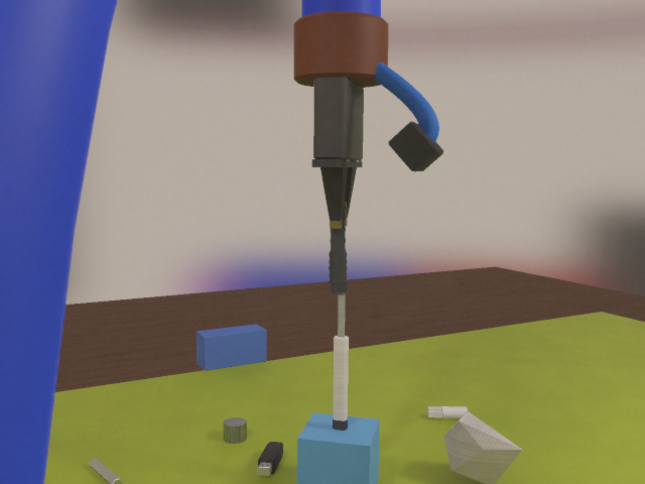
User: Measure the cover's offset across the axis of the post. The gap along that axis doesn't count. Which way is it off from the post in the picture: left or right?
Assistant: Left

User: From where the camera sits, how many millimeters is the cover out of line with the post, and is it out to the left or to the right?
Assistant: 3.1 mm, to the left

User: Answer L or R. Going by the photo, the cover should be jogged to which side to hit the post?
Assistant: R

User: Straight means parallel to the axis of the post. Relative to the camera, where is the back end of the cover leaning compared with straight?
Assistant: Away from the camera
